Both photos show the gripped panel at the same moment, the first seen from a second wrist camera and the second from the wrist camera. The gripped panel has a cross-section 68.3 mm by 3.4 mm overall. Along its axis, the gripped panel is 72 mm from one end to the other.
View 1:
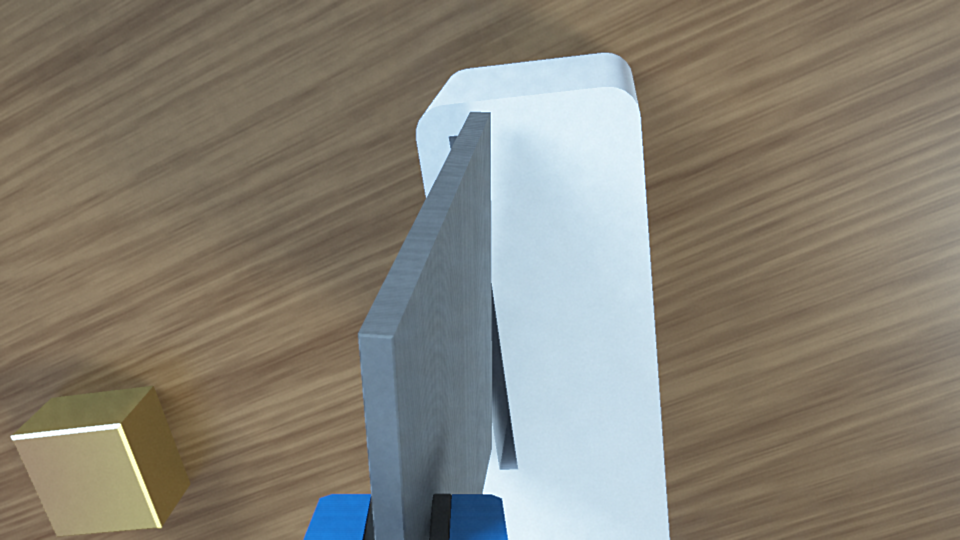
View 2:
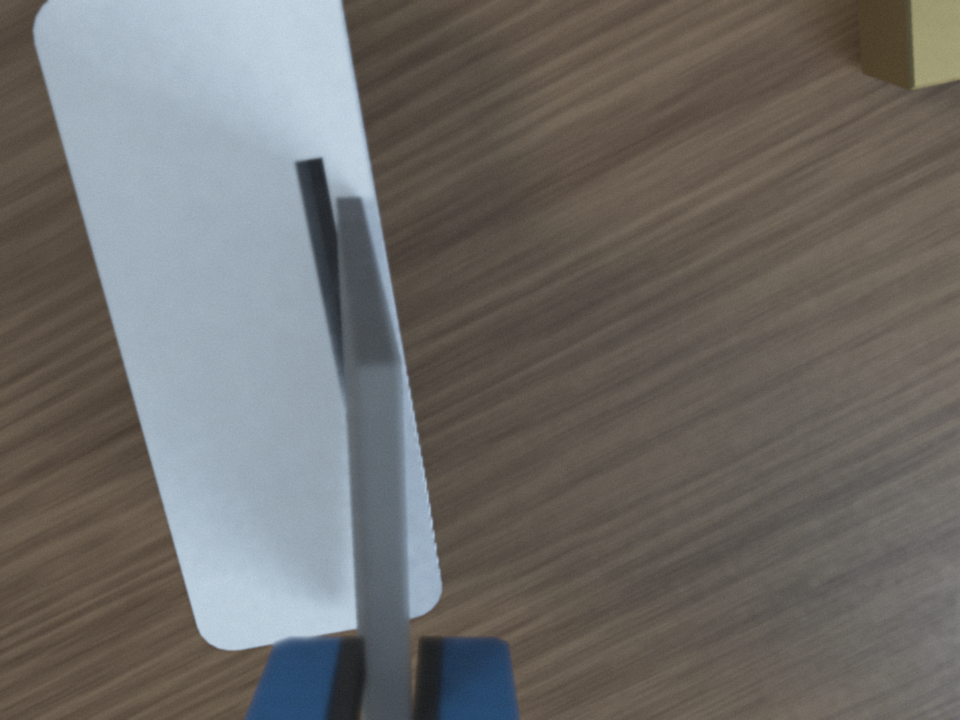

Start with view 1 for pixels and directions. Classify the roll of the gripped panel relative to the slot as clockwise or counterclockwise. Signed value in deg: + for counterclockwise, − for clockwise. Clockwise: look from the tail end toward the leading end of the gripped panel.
-8
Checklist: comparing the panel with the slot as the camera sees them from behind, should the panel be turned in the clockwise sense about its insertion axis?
No
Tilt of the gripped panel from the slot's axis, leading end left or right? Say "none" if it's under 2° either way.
none
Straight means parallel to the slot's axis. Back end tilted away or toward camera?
away
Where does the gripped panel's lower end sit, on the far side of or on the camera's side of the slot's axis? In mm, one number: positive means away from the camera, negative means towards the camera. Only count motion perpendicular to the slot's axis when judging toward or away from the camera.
-5.0
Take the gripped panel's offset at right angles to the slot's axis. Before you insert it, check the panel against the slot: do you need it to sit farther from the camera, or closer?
Farther
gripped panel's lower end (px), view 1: (482,295)
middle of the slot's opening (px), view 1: (486,315)
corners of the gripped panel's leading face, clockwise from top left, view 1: (470,111), (491,111), (492,447), (475,446)
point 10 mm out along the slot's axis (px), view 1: (479,340)
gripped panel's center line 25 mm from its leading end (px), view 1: (460,370)
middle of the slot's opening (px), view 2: (354,392)
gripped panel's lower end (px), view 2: (359,432)
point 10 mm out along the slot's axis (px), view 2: (355,421)
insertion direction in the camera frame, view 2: [-0.11, -0.37, 0.92]
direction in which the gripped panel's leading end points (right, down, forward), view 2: [-0.14, -0.31, 0.94]
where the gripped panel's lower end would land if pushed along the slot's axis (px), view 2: (358,425)
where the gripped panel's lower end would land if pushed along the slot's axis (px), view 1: (483,289)
